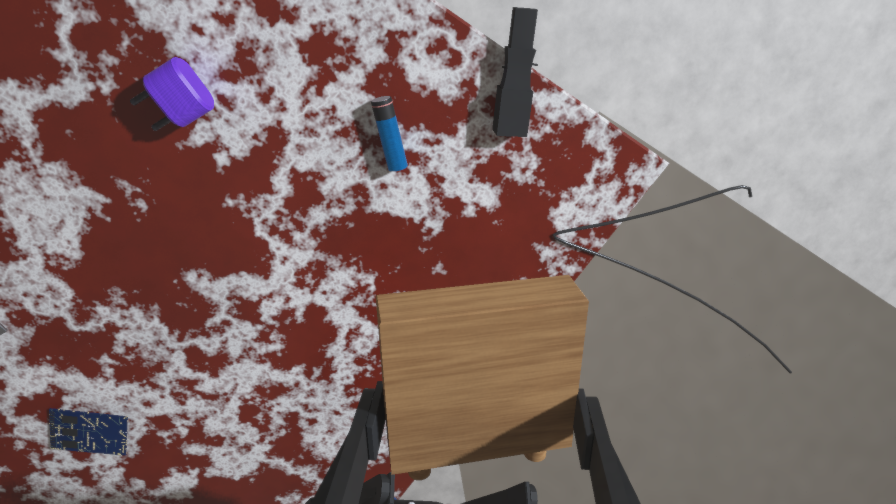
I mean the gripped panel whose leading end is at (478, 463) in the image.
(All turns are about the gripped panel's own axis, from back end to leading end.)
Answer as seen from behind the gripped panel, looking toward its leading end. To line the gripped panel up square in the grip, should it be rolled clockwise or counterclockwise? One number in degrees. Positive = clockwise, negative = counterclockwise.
14

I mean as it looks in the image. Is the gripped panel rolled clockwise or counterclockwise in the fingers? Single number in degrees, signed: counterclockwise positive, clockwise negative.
14

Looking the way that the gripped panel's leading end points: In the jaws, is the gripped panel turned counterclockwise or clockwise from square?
counterclockwise
